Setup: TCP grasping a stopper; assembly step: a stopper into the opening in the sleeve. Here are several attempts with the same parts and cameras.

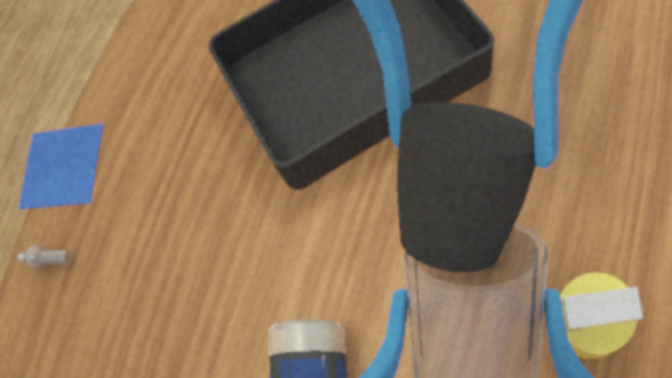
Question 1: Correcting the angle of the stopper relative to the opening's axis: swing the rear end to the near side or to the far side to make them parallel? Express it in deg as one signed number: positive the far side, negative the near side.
-0.4
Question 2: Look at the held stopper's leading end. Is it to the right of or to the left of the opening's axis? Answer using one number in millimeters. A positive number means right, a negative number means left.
-5.9

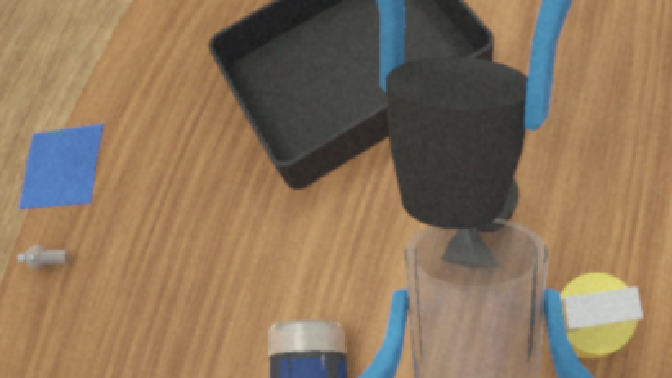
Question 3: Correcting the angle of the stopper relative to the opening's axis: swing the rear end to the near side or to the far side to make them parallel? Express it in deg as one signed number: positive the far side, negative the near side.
+4.7
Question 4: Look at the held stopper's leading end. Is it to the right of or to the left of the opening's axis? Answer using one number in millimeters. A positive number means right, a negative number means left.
-5.1

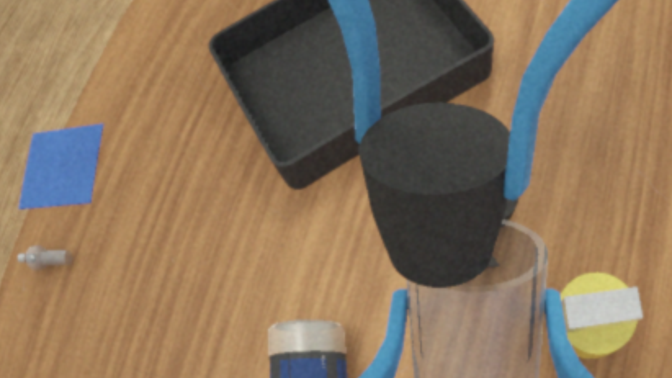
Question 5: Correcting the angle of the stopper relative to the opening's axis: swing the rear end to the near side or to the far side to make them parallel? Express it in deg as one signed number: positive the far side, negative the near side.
+14.1
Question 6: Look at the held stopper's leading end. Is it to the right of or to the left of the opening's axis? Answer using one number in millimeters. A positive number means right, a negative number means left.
-8.1
